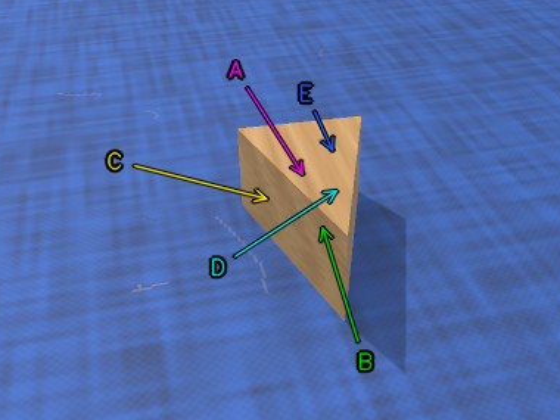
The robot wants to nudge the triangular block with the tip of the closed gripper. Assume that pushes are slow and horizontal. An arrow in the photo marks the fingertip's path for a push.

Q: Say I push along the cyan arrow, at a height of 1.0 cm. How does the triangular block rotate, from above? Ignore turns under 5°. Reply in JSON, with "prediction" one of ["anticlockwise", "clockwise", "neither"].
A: {"prediction": "anticlockwise"}
